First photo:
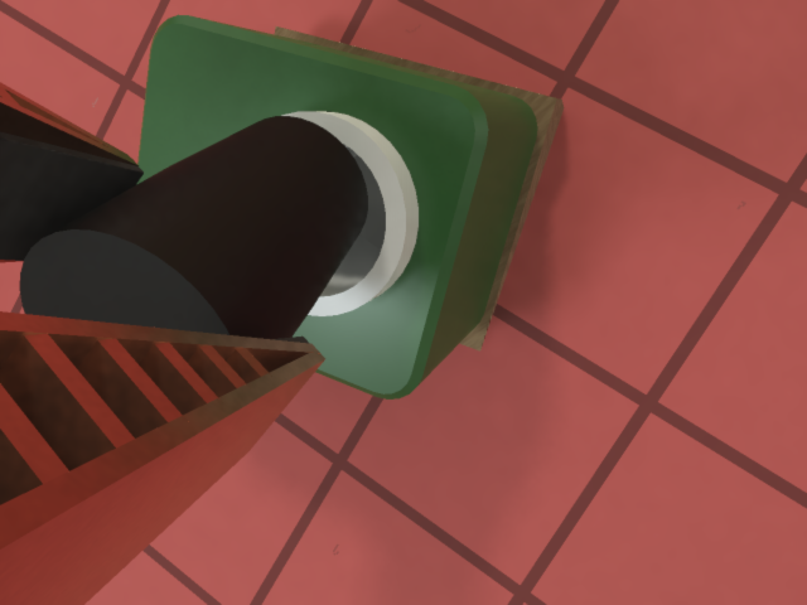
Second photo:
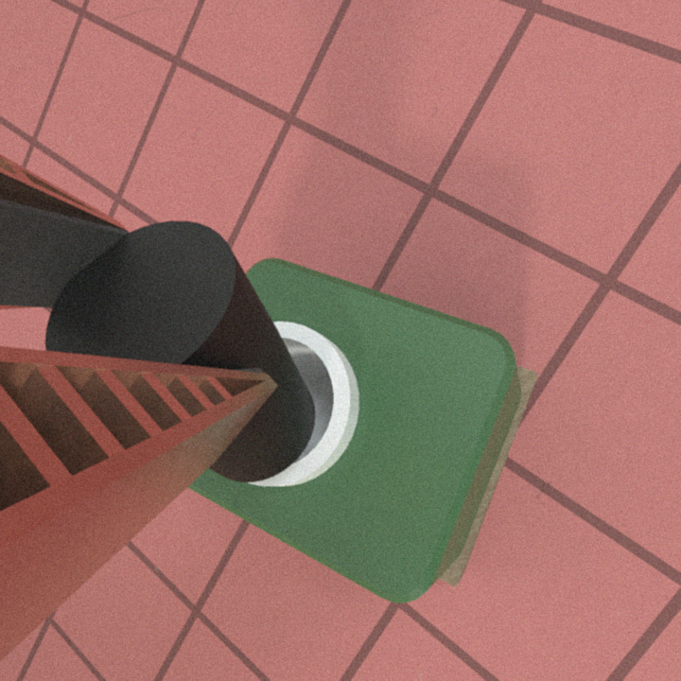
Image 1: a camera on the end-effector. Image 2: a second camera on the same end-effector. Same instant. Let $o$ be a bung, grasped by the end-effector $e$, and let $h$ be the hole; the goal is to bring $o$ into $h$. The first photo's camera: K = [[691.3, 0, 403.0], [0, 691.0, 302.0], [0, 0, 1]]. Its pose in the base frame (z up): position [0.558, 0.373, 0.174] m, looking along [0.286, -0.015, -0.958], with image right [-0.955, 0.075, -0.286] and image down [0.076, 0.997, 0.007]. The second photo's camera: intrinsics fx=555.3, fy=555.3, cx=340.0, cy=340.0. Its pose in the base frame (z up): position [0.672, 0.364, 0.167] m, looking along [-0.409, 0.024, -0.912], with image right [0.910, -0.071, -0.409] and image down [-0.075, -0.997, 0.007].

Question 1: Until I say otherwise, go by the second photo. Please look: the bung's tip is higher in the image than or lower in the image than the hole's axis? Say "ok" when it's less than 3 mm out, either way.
lower
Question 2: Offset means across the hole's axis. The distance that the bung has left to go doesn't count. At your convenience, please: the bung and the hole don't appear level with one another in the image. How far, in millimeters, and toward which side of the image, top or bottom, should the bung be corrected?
Toward the top, 5 mm
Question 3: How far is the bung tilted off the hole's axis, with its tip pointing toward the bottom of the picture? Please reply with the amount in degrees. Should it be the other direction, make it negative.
19
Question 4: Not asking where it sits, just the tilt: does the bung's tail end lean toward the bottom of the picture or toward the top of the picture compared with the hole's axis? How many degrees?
up, 19 degrees
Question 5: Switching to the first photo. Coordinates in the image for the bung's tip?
[298, 189]
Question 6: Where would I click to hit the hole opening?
[310, 217]
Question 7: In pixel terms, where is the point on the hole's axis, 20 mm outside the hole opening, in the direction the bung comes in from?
[247, 233]
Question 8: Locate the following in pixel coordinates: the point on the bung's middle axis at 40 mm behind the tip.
[155, 321]
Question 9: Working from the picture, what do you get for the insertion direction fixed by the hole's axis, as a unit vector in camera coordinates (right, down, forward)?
[0.35, -0.23, 0.91]
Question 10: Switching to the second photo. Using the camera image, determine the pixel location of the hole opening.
[271, 401]
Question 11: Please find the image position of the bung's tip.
[257, 423]
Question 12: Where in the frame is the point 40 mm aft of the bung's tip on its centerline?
[156, 317]
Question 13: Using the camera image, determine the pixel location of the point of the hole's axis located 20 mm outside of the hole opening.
[224, 388]
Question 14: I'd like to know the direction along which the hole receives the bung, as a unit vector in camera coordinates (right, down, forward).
[0.33, 0.22, 0.92]
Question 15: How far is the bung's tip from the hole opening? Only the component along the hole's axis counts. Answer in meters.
0.004 m
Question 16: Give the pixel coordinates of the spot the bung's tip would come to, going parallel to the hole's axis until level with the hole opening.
[266, 424]
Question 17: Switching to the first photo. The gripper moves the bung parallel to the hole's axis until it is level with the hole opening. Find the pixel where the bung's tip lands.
[310, 187]
